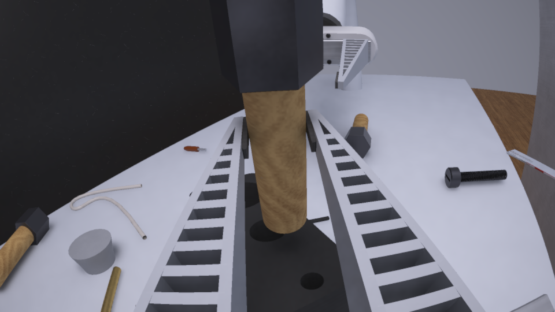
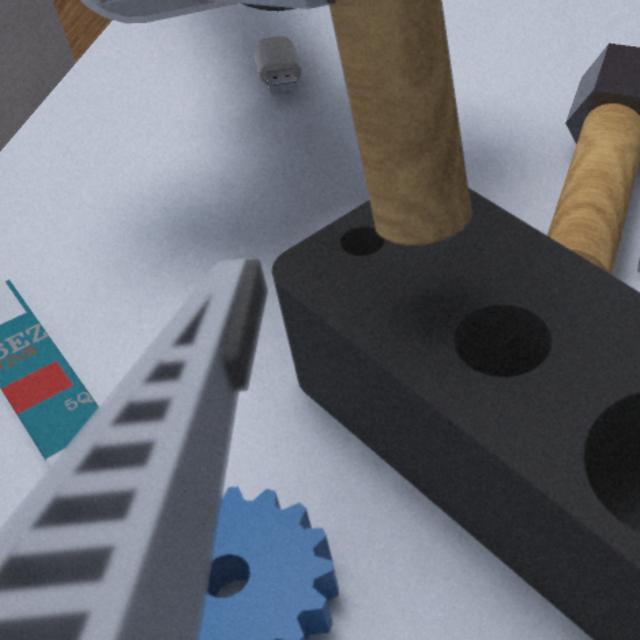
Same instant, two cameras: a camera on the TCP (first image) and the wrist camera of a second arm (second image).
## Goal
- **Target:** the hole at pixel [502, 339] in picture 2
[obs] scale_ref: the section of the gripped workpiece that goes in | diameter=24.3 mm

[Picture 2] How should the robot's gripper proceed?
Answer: Tilt the gripped workpiece's upper end 7 degrees right and 15 degrees to the near side, pivoting on its lower end. Move the gripped workpiece 19.5 mm right and 16.9 mm to the near side. Then slide it straight in.
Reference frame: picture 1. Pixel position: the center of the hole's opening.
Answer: (268, 229)
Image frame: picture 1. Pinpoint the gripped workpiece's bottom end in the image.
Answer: (284, 217)
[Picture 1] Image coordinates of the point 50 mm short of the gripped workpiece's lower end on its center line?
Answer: (278, 145)
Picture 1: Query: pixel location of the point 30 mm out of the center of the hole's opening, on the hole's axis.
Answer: (261, 191)
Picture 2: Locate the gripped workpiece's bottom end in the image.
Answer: (424, 224)
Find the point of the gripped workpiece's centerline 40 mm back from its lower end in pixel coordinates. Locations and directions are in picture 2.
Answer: (396, 63)
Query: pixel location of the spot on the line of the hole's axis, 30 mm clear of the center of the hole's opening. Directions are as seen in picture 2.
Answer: (505, 253)
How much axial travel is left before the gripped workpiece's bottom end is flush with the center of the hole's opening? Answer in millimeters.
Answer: 24.5 mm
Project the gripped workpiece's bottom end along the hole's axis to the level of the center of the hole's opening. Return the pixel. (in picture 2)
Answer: (428, 294)
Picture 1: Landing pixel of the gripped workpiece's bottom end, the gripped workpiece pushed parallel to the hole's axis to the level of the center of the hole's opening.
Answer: (288, 249)
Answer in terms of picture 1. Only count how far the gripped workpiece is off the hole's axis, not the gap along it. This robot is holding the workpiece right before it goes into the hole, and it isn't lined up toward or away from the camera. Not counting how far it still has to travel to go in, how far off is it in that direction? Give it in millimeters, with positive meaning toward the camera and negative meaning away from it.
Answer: +23.3 mm
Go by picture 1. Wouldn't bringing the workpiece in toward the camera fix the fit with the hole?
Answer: No
